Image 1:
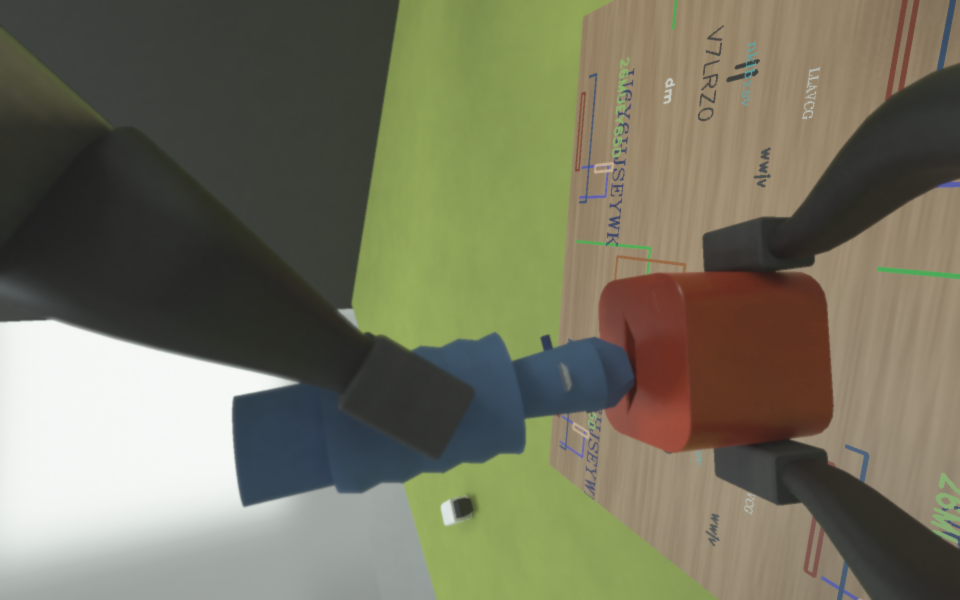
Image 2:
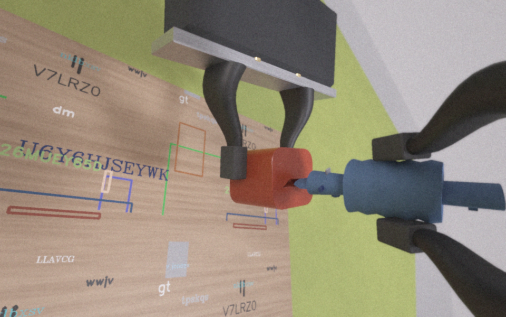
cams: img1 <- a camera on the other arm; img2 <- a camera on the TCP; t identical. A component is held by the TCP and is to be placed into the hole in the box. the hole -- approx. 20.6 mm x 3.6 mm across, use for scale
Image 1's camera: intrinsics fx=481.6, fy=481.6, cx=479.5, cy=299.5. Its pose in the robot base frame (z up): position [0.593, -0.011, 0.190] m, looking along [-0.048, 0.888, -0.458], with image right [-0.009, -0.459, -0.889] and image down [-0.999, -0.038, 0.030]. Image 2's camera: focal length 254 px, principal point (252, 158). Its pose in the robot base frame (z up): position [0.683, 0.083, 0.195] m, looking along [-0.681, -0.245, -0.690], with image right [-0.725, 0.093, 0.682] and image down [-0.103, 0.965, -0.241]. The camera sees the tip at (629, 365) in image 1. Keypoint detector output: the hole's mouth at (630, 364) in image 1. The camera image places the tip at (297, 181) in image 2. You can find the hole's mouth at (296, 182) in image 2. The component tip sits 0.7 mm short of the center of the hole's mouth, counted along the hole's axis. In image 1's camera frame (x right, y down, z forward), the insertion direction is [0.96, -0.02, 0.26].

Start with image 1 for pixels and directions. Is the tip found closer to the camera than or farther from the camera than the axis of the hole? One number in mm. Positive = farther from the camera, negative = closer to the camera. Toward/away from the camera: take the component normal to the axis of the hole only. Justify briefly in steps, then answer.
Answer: Image 1: tip at (629, 365), hole at (630, 364)
Image 2: tip at (297, 181), hole at (296, 182)
Let g be the gap along the axis, d the offset away from image 1's camera, and s the offset downward in image 1
s ≈ 0.3 mm
In image 1 it looks 0.2 mm out along the axis: 0.85 g + 0.53 d = 0.2
In image 2 it looks -0.7 mm across the axis (down is positive): 0.98 d - 0.19 s = -0.7
Solving: g = 0.6 mm, d = -0.7 mm
Final answer: -0.7
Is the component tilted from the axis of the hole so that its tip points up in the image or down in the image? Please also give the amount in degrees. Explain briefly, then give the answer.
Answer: Tip at (629, 365)
50 mm back along its center line: (391, 416)
If it were straight, that would be at (388, 381)
The difference has a component of 36.5 px down in the image
At about 5.49 px/mm, that's 36.5 / 5.49 = 6.6 mm
Its back end leans asin(6.6 / 50) = 8° that way, so its tip points up in the image
Final answer: 8 deg up
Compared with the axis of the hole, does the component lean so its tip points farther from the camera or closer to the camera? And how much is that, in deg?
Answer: 3 deg closer
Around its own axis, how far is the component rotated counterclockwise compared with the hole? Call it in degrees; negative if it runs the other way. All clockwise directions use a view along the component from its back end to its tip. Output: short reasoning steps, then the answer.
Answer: Across its tip, its midline runs from (623, 347) to (634, 383)
Matched to the hole, that would run from (626, 347) to (632, 383)
So it's rolled about 15° counterclockwise
Final answer: 15
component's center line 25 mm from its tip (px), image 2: (345, 184)
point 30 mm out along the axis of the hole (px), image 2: (351, 184)
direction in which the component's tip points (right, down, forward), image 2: [-0.78, -0.01, 0.62]
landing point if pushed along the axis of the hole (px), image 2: (296, 181)
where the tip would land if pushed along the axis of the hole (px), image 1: (632, 365)
